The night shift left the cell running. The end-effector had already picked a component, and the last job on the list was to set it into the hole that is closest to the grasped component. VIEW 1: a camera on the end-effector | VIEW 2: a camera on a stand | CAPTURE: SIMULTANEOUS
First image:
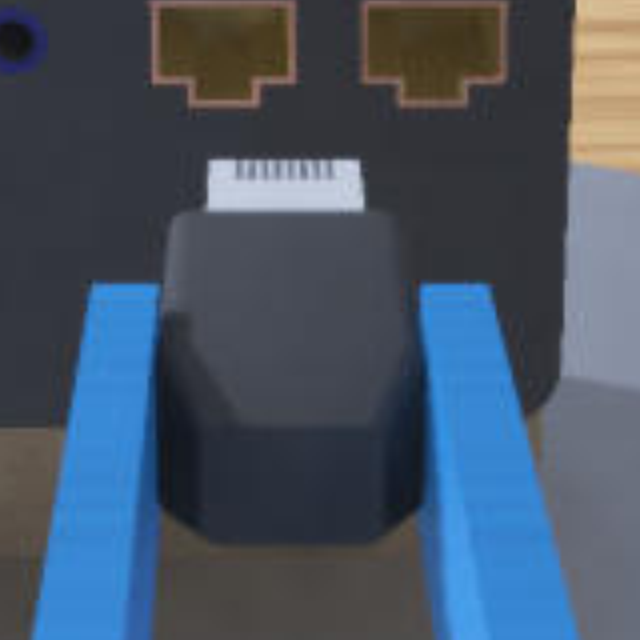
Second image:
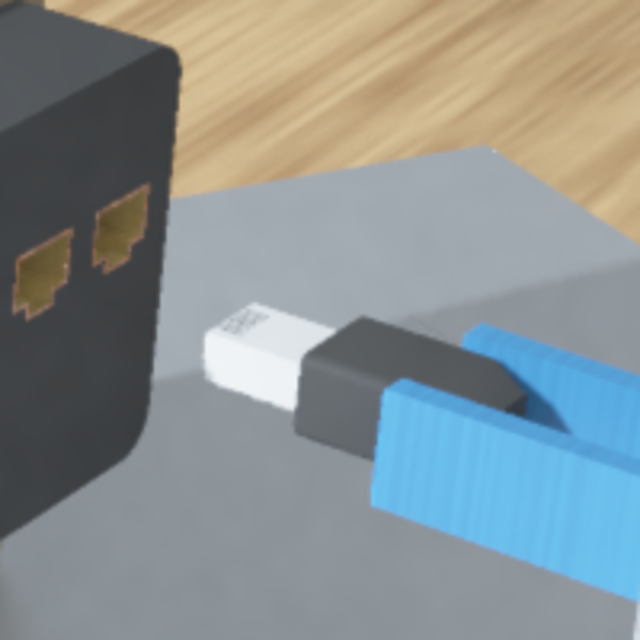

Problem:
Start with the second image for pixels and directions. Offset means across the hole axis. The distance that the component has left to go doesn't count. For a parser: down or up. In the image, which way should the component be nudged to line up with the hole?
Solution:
up

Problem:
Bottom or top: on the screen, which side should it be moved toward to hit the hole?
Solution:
top

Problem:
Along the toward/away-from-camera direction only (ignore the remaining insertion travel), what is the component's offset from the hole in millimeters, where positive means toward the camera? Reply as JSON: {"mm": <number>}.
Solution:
{"mm": -6.2}

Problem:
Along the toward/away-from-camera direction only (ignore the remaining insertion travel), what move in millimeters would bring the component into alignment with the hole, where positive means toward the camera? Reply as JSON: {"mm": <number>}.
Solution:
{"mm": 6.2}
